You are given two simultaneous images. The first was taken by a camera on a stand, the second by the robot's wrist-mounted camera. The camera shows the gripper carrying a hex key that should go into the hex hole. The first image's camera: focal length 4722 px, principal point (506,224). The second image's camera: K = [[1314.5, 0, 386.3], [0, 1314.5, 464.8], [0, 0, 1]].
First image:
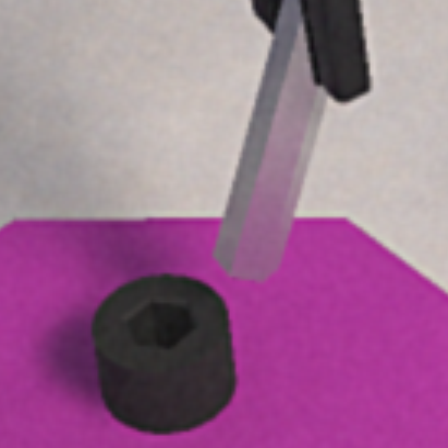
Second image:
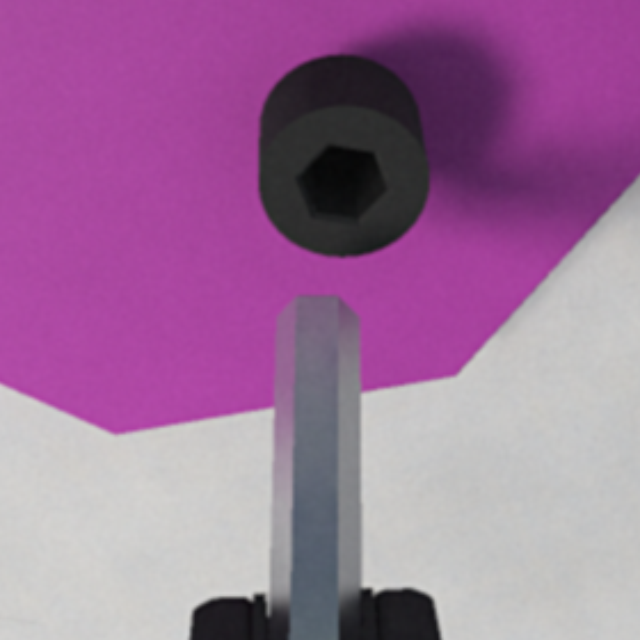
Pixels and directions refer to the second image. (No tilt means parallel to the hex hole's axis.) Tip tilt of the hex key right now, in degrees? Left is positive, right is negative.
-3°

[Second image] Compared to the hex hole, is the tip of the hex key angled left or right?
Right.

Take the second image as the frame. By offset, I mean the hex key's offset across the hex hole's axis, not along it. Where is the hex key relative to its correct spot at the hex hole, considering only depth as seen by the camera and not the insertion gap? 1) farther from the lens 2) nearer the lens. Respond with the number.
1

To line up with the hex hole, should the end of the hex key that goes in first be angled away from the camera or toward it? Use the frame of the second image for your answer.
away

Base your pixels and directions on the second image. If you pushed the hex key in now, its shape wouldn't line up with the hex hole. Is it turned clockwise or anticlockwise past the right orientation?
It's turned anticlockwise past it.

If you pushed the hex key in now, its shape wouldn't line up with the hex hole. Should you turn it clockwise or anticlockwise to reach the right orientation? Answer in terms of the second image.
Turn it clockwise.

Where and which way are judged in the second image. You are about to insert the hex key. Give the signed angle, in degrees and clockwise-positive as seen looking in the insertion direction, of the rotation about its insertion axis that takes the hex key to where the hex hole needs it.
+12°

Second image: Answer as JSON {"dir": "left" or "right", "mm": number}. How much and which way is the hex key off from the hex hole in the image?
{"dir": "left", "mm": 3.8}
